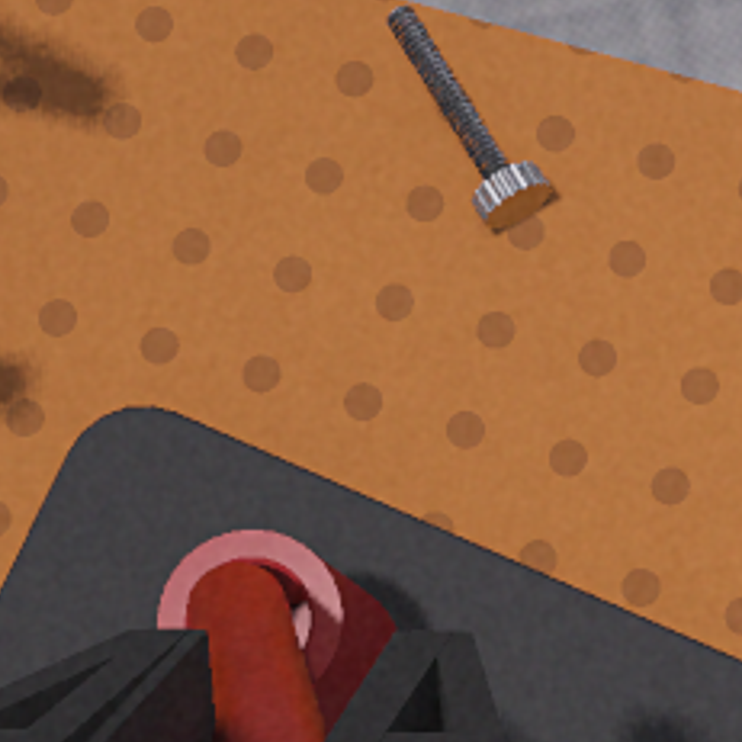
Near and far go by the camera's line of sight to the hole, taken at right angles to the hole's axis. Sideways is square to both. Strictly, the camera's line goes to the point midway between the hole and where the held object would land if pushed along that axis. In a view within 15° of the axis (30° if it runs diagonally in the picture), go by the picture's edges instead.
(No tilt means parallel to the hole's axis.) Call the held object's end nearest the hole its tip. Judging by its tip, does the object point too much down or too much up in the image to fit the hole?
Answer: up

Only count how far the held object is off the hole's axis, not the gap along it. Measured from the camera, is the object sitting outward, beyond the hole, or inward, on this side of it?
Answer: Inward

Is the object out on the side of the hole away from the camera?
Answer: No

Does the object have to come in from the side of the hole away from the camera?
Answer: No

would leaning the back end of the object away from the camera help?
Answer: yes

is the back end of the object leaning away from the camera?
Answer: no

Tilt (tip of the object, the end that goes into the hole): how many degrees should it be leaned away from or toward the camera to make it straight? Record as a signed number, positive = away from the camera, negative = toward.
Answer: -29°

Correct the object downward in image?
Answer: Yes
